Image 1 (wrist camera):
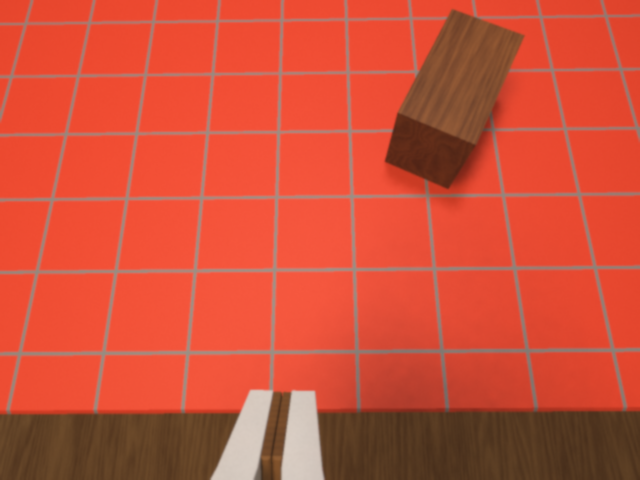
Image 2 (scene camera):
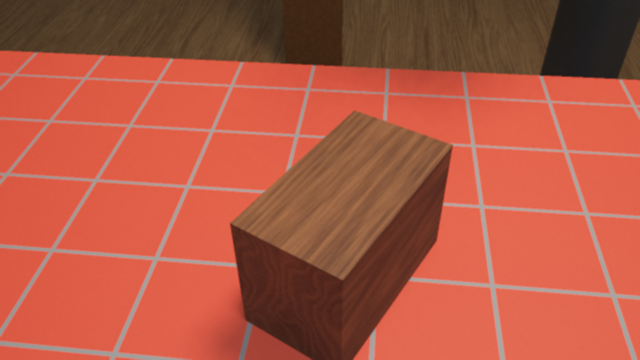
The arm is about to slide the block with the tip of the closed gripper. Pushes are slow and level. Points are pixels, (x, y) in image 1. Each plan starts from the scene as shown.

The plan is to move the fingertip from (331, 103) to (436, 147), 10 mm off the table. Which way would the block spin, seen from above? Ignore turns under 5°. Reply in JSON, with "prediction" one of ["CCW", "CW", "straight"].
{"prediction": "CCW"}

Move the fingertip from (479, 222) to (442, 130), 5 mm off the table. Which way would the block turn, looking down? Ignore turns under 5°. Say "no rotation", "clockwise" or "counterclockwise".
clockwise

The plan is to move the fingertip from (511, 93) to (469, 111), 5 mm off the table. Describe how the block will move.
It slides, and turns counterclockwise by about 15° (seen from above).

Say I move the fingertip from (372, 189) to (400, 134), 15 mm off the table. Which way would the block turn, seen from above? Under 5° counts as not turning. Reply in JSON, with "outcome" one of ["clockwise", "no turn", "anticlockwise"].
{"outcome": "clockwise"}

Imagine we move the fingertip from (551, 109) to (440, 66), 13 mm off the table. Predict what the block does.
It slides, and turns counterclockwise by about 35° (seen from above).

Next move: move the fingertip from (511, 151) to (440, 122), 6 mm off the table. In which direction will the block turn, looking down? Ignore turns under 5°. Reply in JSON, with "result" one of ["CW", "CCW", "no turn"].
{"result": "no turn"}

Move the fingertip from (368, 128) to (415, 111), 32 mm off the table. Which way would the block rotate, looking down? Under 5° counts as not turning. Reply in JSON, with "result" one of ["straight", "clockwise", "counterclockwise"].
{"result": "counterclockwise"}

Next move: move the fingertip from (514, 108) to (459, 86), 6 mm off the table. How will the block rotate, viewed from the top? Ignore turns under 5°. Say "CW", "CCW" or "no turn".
CCW

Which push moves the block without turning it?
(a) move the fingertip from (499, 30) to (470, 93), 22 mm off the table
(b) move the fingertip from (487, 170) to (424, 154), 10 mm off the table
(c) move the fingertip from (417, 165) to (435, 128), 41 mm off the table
(c)

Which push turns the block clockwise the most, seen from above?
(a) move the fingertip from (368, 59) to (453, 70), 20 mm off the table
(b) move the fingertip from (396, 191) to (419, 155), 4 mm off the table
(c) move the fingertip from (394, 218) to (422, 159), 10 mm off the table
(a)
